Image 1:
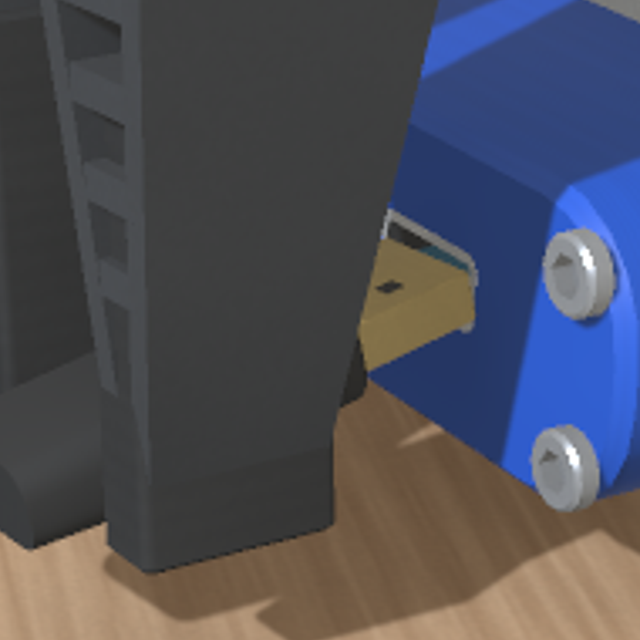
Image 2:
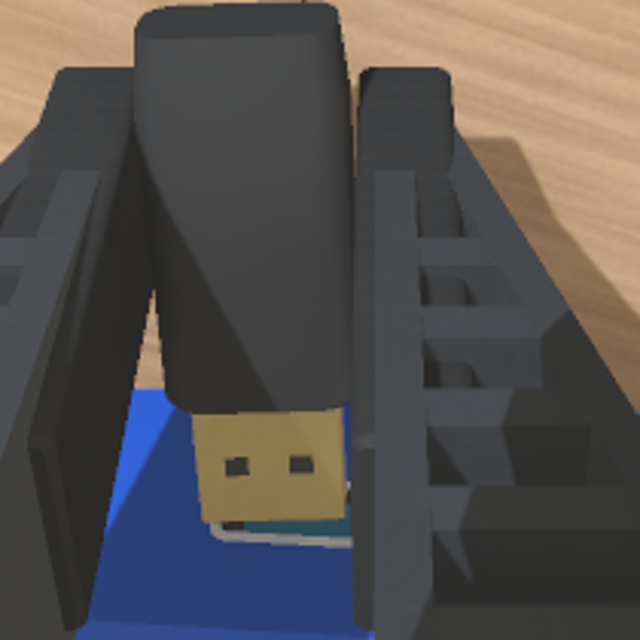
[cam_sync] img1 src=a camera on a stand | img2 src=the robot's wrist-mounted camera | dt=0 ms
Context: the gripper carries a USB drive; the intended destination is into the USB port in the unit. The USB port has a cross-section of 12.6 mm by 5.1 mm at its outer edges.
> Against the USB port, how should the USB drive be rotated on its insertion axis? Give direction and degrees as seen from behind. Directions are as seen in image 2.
Clockwise 3.9°
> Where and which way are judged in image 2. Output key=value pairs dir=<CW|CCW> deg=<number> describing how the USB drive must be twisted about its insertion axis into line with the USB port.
dir=CW deg=3.9
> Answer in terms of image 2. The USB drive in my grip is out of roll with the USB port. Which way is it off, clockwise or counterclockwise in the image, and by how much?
Counterclockwise, by 3.9°.
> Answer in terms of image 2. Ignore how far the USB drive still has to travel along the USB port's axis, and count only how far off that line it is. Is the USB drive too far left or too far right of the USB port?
left
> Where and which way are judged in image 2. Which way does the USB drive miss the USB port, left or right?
left
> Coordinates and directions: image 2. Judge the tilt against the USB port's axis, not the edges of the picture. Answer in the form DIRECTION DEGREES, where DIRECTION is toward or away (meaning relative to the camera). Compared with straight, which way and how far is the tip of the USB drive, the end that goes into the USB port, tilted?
toward 11.6
